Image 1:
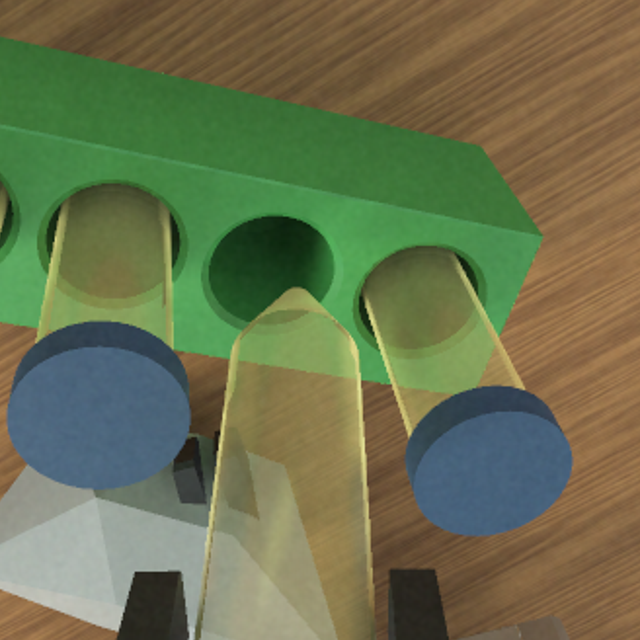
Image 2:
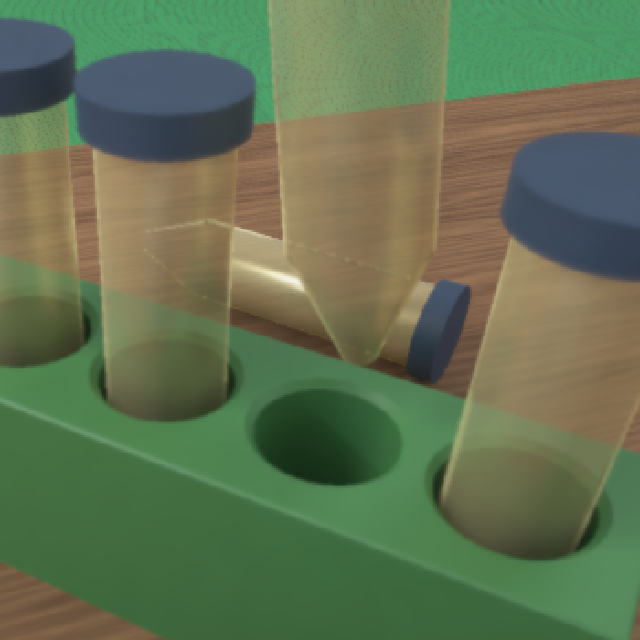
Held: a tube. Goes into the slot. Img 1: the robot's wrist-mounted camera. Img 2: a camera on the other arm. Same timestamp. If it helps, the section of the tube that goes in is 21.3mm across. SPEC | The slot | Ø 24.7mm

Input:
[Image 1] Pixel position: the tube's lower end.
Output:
(297, 300)

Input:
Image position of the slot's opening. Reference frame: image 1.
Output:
(272, 275)

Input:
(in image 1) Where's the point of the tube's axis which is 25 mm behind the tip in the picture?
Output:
(294, 385)

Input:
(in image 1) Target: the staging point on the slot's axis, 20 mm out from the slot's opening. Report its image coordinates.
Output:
(284, 333)

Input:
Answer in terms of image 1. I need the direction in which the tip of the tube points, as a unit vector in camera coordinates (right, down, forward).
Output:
[0.01, -0.49, 0.87]

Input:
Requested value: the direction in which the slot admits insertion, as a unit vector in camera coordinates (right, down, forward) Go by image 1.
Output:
[-0.13, -0.48, 0.87]

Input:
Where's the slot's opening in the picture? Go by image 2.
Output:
(328, 428)

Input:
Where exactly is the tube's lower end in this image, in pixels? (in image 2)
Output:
(359, 355)

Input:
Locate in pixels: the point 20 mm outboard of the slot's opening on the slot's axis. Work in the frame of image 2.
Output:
(343, 326)

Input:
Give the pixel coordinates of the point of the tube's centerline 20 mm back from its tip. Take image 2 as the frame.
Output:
(359, 239)

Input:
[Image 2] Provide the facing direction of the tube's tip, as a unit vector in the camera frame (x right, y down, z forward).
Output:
[0.13, 0.76, 0.64]

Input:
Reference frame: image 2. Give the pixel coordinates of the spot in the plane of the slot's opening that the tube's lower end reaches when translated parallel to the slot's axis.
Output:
(348, 421)

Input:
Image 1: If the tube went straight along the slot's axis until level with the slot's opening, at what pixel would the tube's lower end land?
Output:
(288, 262)

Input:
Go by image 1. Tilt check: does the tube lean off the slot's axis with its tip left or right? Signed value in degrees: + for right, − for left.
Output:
8

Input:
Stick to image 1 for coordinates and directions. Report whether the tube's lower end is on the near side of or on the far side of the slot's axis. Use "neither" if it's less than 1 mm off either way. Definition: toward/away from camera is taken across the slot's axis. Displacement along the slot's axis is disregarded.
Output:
Near side
